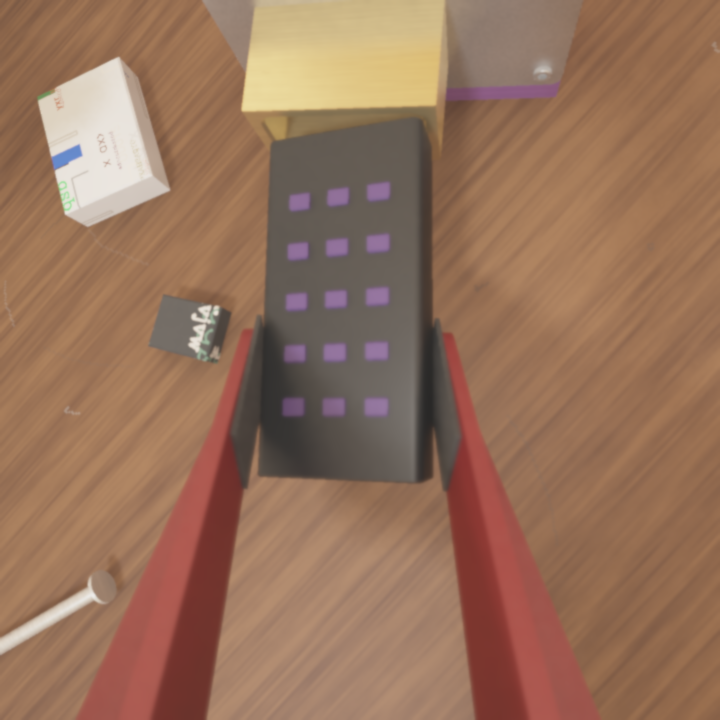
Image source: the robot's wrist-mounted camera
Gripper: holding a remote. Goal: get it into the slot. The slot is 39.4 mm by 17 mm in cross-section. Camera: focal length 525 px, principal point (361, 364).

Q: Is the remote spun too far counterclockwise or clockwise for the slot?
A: Counterclockwise
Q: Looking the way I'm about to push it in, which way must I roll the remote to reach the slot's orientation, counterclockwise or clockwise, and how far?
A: Clockwise, 7°.
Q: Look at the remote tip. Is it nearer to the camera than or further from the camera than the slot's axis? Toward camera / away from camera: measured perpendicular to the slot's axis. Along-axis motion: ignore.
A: nearer
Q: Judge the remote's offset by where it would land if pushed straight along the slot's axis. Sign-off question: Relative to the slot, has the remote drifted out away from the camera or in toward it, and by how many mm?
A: In toward the camera, 2.6 mm
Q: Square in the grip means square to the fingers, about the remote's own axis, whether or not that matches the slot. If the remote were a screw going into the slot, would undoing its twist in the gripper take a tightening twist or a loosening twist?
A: It would take a tightening twist of 19 degrees.
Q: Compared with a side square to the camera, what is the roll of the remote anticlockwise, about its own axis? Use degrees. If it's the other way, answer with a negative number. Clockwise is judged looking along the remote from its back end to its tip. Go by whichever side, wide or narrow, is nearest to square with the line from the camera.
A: 19
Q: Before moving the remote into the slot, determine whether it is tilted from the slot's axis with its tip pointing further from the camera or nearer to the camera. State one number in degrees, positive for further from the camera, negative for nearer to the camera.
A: 1
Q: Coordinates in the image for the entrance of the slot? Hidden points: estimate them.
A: (346, 136)
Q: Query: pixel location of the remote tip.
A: (351, 145)
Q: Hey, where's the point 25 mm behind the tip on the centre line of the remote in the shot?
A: (349, 242)
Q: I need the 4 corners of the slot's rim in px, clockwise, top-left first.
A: (260, 119), (421, 114), (426, 153), (283, 155)
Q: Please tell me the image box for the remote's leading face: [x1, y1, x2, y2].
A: [266, 114, 433, 171]
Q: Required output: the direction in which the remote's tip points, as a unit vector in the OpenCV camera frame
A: [0.01, -0.99, 0.13]
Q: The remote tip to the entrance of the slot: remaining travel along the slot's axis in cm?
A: 0.37 cm
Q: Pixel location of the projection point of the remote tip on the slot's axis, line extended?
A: (344, 150)
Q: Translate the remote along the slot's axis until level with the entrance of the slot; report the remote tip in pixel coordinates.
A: (352, 131)
